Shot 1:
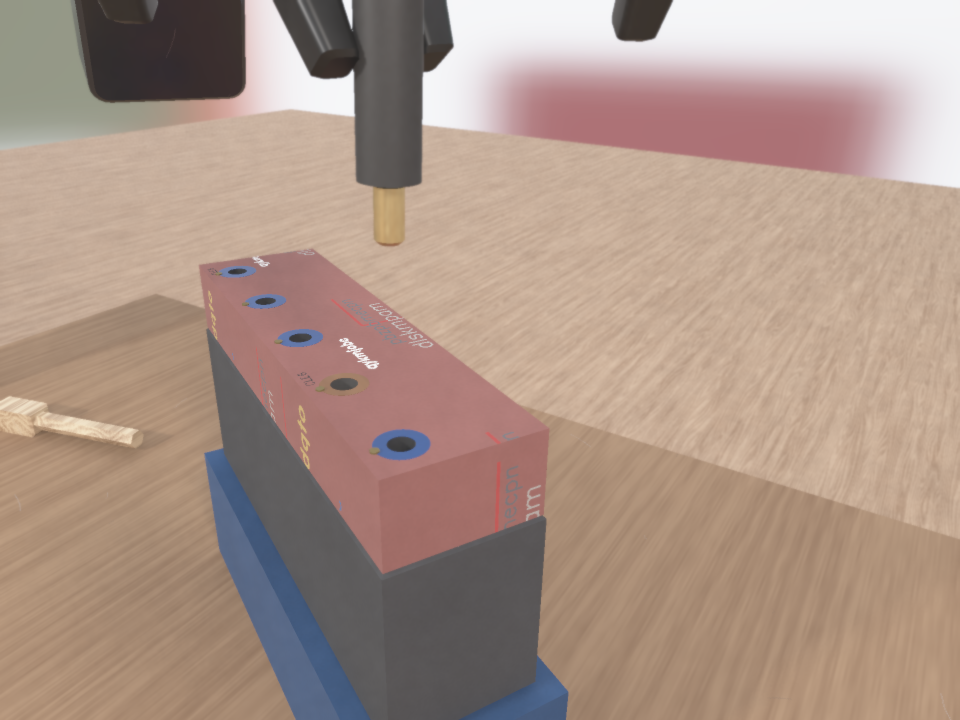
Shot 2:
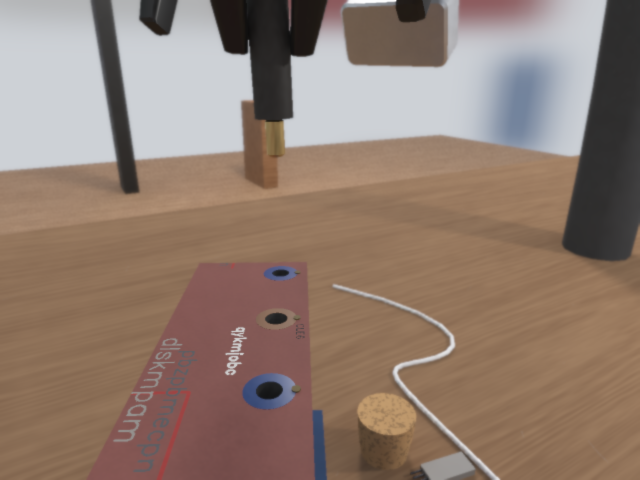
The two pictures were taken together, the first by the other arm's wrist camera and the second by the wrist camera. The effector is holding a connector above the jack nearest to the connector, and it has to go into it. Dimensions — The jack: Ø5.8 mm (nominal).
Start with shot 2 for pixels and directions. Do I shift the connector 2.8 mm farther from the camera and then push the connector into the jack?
Yes. It's already straight, so go ahead.
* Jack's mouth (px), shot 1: (401, 444)
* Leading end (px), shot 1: (389, 243)
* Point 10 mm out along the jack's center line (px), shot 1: (400, 399)
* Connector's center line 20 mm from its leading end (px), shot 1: (388, 126)
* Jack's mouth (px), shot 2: (280, 273)
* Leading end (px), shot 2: (276, 156)
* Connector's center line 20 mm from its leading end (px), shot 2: (272, 85)
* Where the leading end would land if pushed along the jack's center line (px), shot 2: (280, 276)
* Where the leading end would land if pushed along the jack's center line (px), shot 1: (395, 437)
